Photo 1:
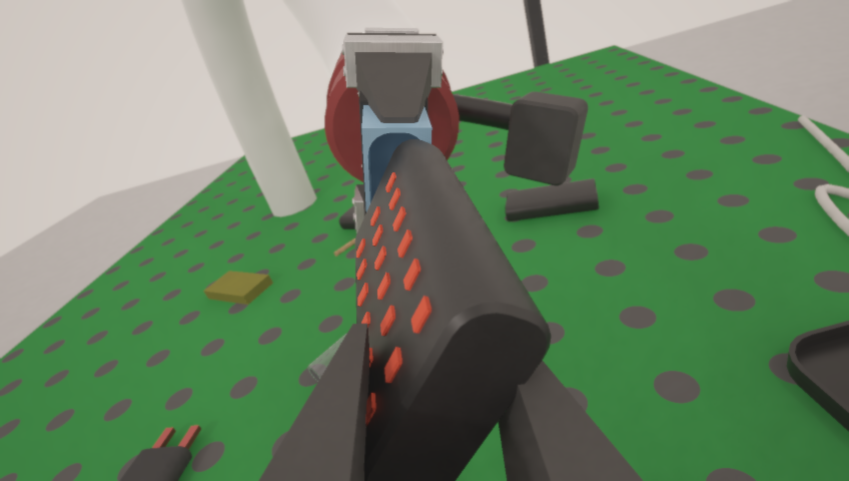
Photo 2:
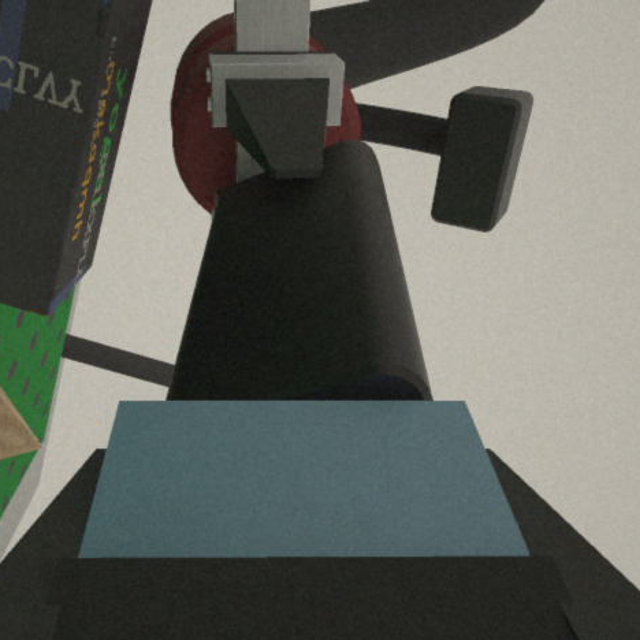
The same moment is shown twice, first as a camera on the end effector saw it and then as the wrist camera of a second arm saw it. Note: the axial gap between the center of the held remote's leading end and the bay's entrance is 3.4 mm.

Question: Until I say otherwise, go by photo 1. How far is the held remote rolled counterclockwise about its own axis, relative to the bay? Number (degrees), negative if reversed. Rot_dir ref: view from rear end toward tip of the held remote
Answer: -25
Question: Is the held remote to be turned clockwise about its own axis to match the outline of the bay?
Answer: No
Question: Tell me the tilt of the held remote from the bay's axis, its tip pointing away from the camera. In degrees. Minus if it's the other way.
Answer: 4
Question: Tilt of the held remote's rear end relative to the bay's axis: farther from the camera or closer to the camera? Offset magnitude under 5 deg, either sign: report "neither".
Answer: neither
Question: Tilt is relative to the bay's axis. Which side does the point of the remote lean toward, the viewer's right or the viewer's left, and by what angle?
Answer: The viewer's left, 3°
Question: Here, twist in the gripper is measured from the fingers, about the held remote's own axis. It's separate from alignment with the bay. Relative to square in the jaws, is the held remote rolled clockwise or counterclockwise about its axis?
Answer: Clockwise
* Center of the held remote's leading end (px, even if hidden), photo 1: (398, 203)
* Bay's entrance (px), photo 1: (397, 199)
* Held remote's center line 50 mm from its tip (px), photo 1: (419, 290)
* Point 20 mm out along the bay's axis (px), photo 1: (400, 229)
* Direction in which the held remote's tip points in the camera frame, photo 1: [-0.15, -0.46, 0.87]
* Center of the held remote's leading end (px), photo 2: (289, 436)
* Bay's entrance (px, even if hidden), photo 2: (289, 453)
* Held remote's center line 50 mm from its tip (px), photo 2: (294, 263)
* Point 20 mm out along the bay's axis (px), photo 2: (284, 369)
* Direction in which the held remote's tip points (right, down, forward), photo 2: [-0.06, 0.62, -0.79]
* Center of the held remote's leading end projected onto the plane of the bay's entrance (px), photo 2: (290, 453)
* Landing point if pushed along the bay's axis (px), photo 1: (398, 199)
